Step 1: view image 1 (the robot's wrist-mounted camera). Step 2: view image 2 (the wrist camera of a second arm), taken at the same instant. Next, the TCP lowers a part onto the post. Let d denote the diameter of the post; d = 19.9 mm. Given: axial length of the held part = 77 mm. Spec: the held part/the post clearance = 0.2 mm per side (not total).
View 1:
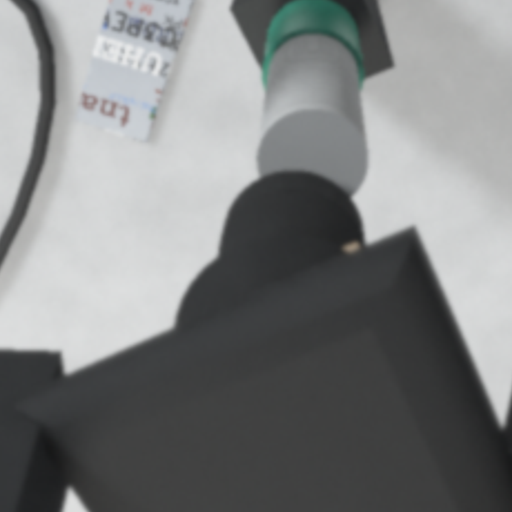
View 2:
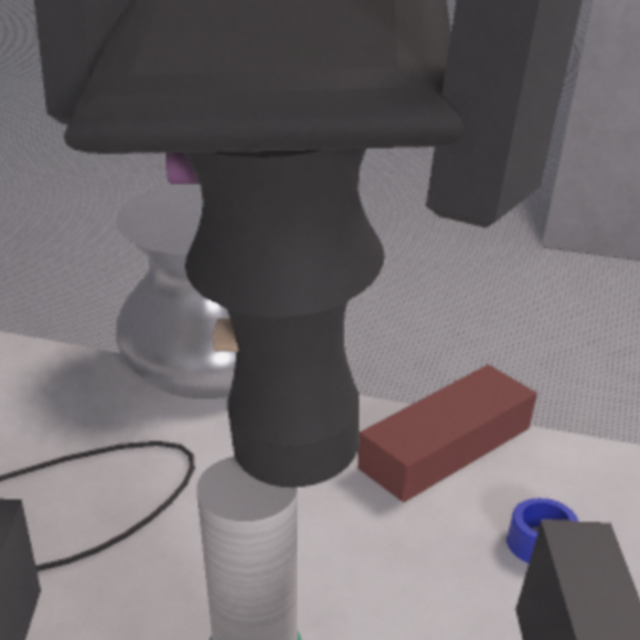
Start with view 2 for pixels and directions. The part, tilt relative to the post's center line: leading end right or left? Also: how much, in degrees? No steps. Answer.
Right, 3 degrees
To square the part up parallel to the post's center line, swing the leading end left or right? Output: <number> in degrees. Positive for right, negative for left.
-3
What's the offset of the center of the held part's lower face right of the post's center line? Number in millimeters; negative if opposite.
9.9
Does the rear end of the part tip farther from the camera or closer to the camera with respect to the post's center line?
Closer
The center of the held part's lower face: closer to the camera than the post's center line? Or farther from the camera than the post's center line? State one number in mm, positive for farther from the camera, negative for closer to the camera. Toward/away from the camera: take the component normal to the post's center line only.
10.2
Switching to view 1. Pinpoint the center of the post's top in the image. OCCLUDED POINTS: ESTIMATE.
(312, 161)
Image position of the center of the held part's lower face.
(293, 236)
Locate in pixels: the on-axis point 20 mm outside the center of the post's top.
(312, 208)
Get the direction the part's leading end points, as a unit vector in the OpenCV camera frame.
[0.02, -0.50, 0.87]
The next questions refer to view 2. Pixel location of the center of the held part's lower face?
(295, 442)
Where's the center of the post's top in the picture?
(247, 486)
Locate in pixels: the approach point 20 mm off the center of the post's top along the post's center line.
(242, 403)
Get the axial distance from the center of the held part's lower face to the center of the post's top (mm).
2.4 mm
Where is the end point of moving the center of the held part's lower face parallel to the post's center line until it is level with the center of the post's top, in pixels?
(295, 452)
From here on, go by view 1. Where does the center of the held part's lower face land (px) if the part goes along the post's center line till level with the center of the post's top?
(293, 230)
